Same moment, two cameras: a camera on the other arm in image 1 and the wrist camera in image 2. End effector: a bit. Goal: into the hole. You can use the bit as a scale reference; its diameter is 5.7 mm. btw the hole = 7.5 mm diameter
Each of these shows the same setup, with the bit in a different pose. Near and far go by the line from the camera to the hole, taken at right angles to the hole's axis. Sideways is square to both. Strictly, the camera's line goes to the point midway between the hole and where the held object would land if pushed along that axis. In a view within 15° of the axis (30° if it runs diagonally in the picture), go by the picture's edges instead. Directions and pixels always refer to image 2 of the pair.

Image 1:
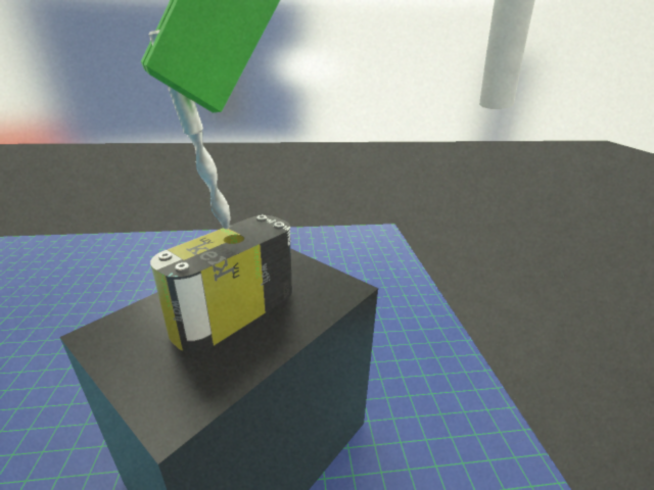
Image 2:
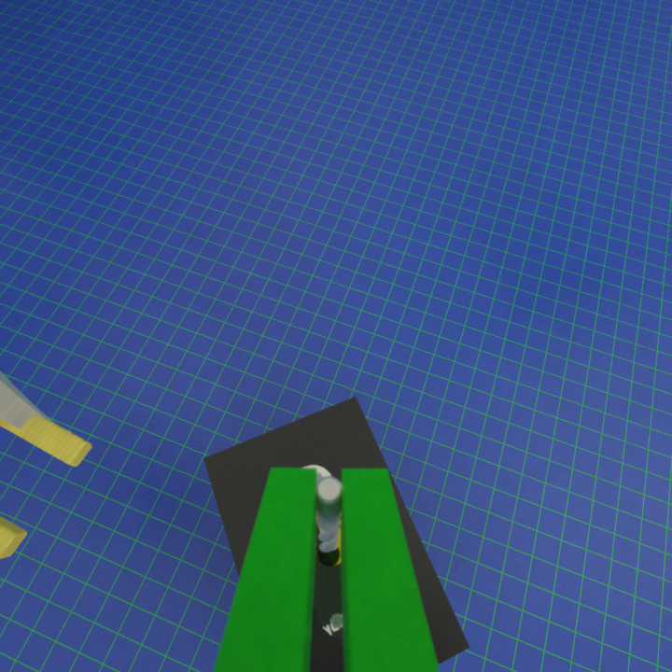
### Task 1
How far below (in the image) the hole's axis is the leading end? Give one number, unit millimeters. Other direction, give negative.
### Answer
-2

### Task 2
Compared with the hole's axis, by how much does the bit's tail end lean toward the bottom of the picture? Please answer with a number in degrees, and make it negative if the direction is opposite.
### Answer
-10
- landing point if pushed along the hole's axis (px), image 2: (328, 546)

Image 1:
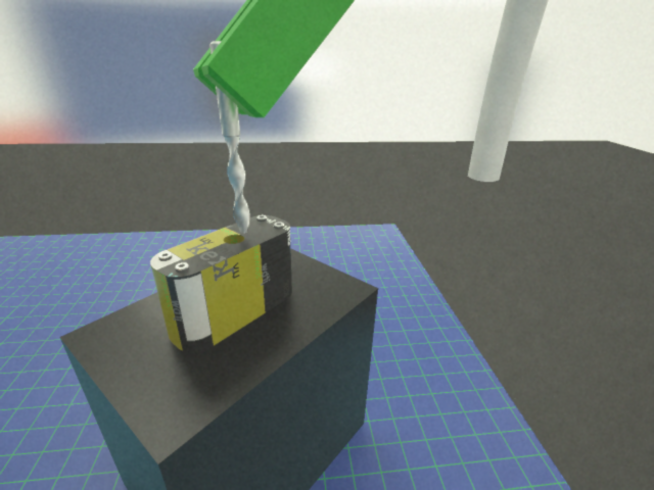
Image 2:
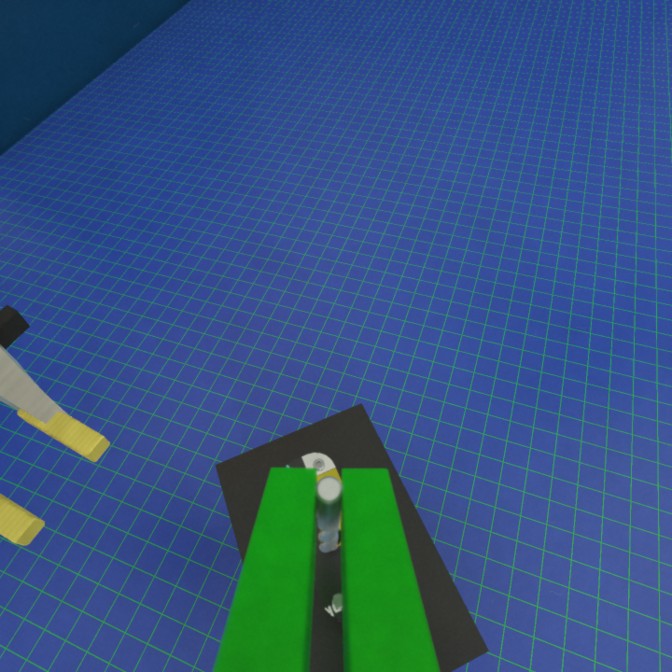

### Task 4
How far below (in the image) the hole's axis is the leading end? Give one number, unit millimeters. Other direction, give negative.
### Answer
4

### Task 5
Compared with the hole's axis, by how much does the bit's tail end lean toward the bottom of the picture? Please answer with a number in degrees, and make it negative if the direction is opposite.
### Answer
0
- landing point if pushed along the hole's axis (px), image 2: (329, 548)

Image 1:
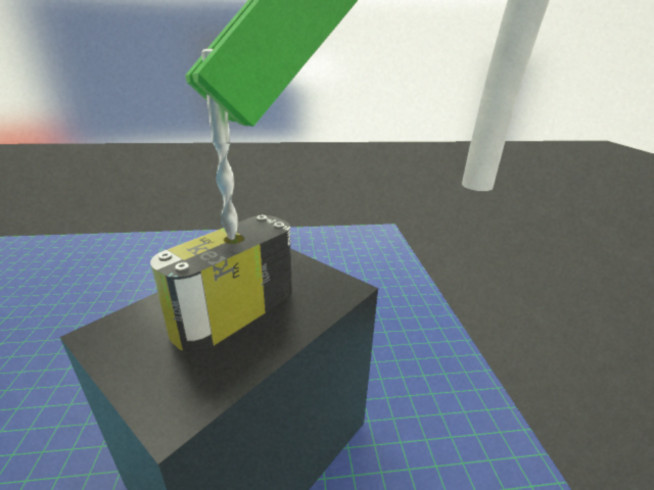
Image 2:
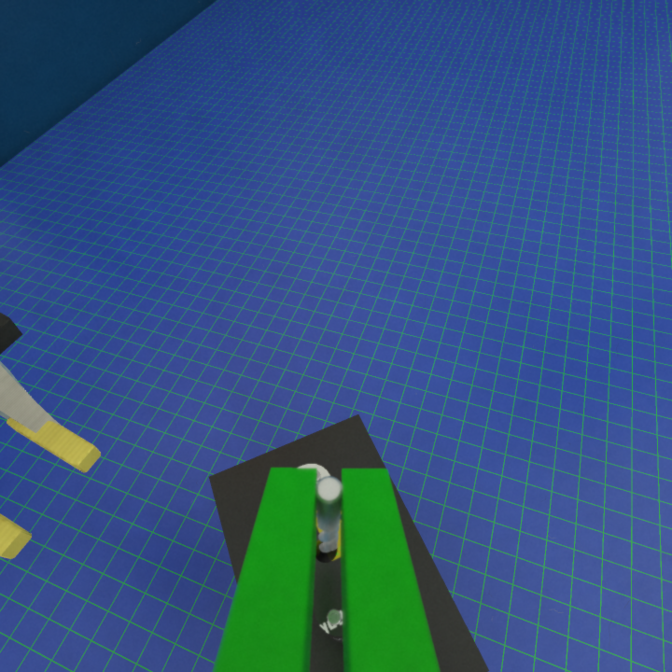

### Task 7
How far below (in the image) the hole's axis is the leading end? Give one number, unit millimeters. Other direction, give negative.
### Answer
-1

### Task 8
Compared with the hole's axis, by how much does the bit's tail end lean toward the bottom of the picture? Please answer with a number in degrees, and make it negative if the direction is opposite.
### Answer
2
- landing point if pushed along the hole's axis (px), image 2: (328, 547)

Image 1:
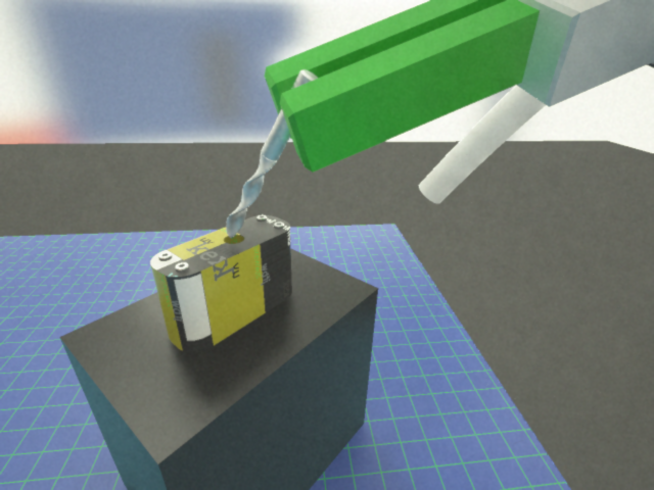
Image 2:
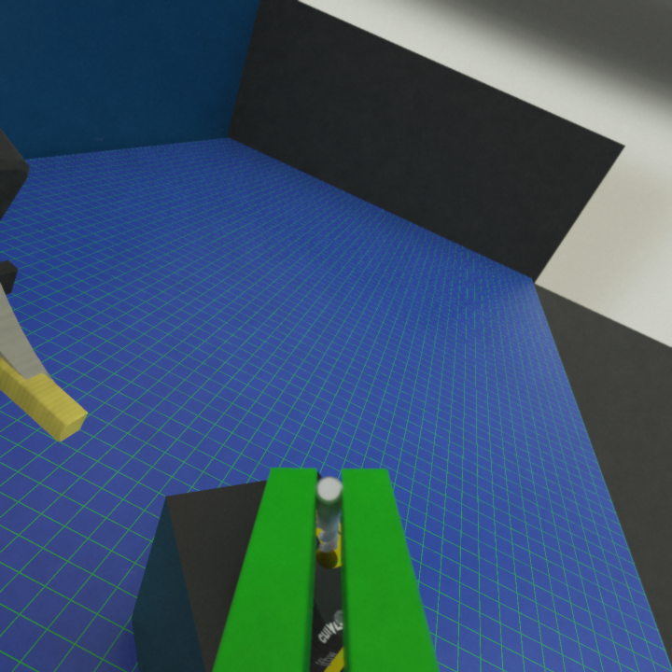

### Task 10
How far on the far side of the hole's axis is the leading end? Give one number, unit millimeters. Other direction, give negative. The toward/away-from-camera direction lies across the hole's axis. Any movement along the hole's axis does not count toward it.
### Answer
1

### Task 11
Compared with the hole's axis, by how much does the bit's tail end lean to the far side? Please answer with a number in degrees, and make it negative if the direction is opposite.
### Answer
-30
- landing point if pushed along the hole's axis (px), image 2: (324, 552)

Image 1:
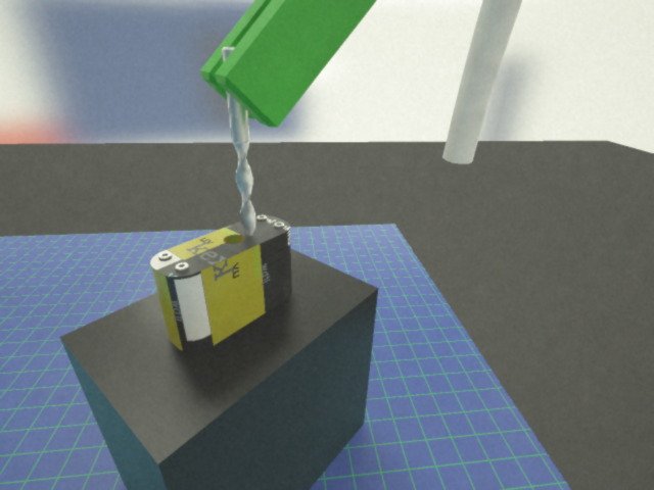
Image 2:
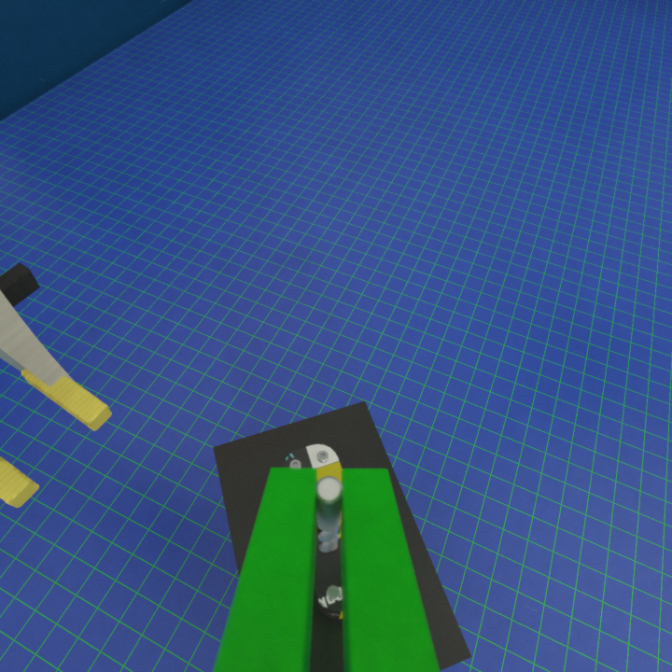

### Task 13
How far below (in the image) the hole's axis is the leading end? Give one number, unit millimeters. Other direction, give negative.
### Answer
6

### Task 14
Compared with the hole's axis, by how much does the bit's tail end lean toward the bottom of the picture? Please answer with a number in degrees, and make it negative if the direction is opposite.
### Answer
0
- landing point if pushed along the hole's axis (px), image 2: (328, 547)
